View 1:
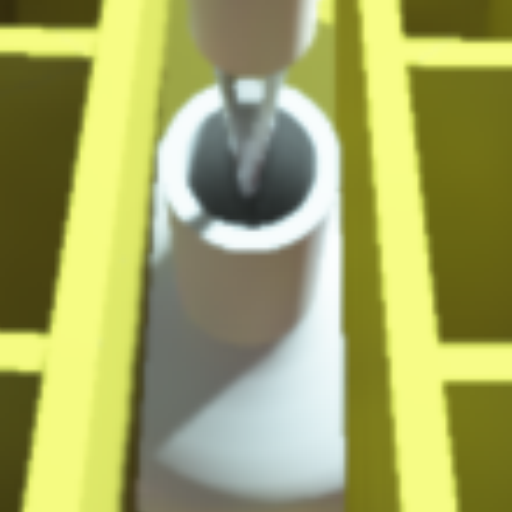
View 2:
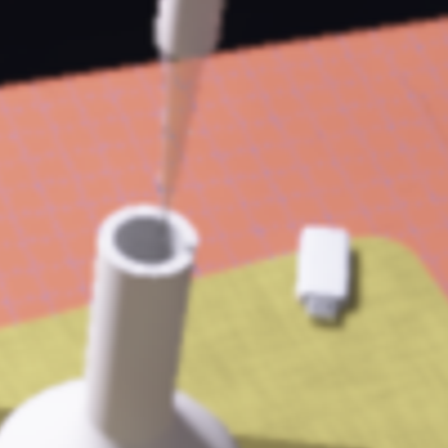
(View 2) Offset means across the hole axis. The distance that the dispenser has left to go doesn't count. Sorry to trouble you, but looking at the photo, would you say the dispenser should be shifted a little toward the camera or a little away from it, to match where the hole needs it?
toward
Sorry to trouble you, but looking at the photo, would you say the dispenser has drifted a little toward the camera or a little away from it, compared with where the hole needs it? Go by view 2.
away
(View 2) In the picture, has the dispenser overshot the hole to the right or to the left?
It has overshot to the right.
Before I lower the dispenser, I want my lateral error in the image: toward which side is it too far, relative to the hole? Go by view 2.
The right.
